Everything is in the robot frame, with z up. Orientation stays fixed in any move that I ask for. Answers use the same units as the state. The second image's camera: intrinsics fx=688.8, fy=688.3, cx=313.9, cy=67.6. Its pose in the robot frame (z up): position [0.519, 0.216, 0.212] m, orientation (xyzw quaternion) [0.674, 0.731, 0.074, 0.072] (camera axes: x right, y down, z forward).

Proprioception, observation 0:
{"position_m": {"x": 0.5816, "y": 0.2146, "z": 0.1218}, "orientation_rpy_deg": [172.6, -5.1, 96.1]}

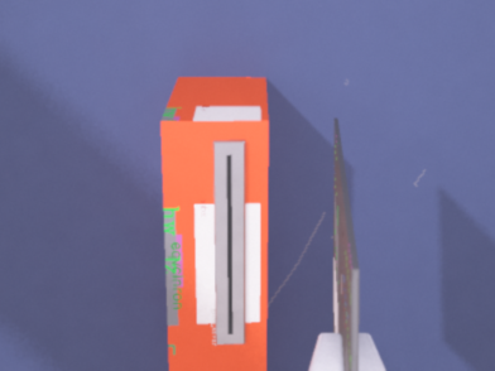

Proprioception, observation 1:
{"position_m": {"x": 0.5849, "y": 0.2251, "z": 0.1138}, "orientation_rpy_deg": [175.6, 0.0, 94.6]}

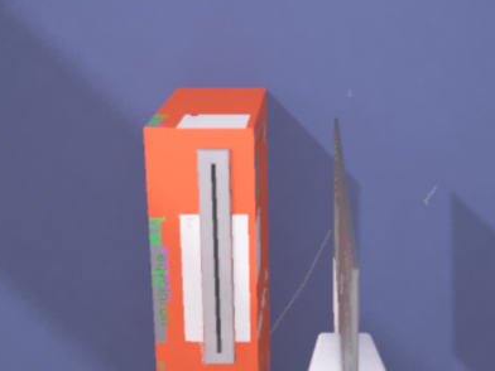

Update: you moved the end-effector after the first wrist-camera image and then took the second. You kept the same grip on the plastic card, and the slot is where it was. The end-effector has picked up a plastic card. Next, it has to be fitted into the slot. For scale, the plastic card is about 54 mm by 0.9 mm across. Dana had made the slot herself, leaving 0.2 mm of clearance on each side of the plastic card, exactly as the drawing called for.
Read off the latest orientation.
[175.6, 0.0, 94.6]
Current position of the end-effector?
{"x": 0.5849, "y": 0.2251, "z": 0.1138}
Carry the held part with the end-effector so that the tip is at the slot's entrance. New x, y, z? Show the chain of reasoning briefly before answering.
Now at {"x": 0.5849, "y": 0.2251, "z": 0.1138}
Move by {"x": 0.0177, "y": -0.0297, "z": -0.0122}
x: 0.5849 + 0.0177 = 0.6026
y: 0.2251 - 0.0297 = 0.1954
z: 0.1138 - 0.0122 = 0.1016
So: {"x": 0.6026, "y": 0.1954, "z": 0.1016}
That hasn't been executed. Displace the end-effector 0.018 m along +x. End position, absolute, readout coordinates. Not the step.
{"x": 0.6029, "y": 0.2251, "z": 0.1138}
